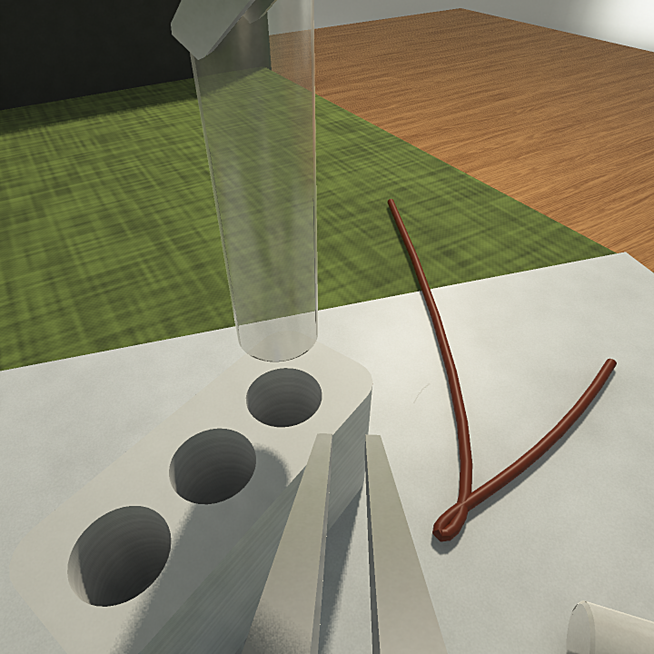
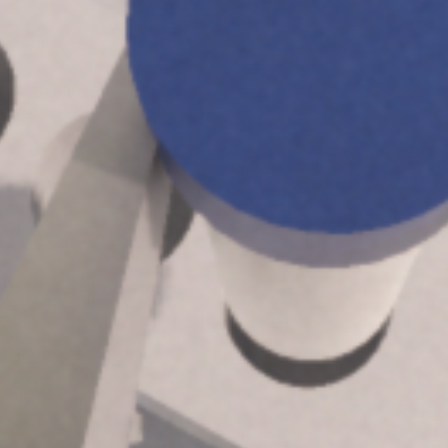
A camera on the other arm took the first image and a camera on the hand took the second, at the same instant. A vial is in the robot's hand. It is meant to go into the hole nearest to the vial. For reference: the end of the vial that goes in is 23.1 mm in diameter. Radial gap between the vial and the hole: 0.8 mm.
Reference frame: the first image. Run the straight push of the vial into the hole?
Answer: Yes. It's lined up and straight, so slide it straight in.

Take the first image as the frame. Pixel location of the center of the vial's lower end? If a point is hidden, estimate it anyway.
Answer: (278, 335)

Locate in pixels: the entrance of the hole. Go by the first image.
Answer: (284, 395)

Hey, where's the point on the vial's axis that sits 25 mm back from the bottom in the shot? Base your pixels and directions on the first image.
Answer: (271, 263)

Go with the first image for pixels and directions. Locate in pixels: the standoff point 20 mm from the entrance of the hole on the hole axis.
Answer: (279, 352)

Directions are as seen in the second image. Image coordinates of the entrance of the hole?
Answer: (306, 292)

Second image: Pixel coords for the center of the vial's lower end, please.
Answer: (309, 262)

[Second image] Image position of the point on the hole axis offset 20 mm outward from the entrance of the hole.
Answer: (308, 270)

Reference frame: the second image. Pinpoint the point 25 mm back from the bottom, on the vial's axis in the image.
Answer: (312, 227)

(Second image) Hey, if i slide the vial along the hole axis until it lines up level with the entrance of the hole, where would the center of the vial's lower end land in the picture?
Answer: (307, 293)

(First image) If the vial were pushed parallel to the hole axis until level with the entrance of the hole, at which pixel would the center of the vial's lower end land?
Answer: (284, 395)
